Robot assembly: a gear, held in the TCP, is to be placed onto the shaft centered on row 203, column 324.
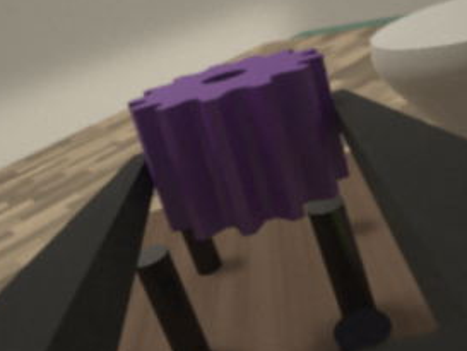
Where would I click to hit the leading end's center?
(256, 190)
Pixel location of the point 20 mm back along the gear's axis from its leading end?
(229, 94)
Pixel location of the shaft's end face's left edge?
(306, 209)
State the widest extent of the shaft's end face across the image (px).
39 px
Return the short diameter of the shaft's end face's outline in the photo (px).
18 px
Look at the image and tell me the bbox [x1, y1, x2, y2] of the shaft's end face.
[305, 193, 343, 214]
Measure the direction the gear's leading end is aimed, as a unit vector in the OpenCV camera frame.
[0.25, 0.93, 0.26]
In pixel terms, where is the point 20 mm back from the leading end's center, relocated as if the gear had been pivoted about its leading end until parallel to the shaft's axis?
(223, 97)
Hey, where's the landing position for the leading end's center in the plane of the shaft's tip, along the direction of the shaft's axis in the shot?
(274, 242)
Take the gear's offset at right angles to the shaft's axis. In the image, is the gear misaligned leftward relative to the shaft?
Yes
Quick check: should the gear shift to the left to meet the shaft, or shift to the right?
It should shift to the right.
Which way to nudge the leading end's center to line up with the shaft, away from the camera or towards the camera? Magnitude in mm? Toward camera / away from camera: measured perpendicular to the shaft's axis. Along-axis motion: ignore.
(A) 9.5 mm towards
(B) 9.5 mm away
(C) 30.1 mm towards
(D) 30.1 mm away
B
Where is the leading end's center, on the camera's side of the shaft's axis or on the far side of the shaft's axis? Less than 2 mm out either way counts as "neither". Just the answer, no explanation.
camera's side
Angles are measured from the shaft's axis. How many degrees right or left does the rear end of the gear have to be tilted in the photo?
3° left.
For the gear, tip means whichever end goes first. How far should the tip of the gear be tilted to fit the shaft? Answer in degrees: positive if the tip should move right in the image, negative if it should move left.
+3°
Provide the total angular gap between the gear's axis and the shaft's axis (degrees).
4°
